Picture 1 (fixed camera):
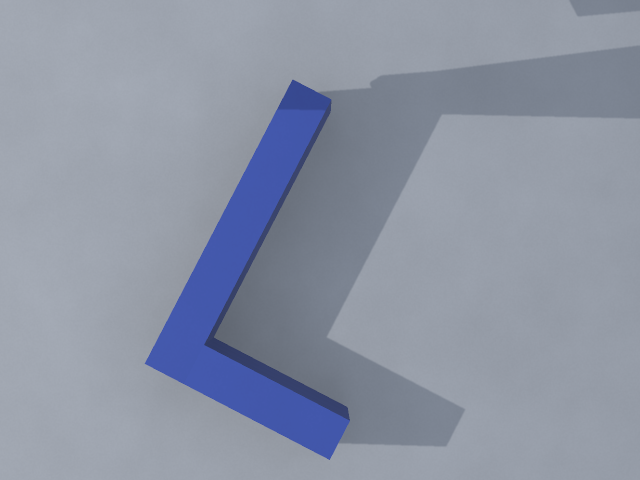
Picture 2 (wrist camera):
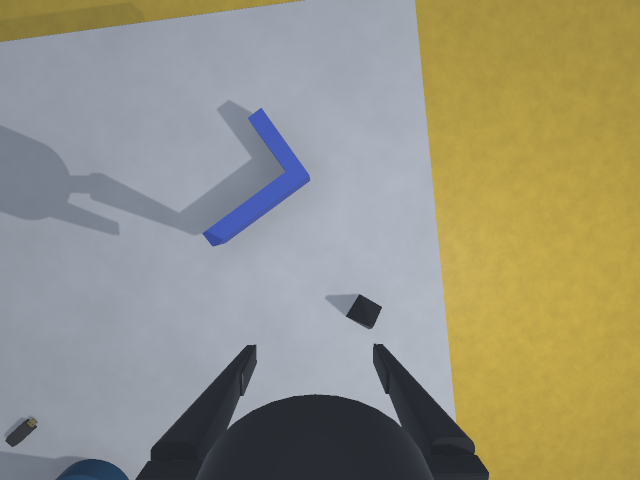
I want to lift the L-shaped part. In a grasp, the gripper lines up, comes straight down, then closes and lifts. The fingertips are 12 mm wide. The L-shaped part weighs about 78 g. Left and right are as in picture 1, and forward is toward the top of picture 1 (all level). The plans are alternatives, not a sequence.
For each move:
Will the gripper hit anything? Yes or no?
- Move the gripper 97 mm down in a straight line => No
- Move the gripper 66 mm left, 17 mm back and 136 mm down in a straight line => Yes
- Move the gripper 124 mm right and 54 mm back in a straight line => No
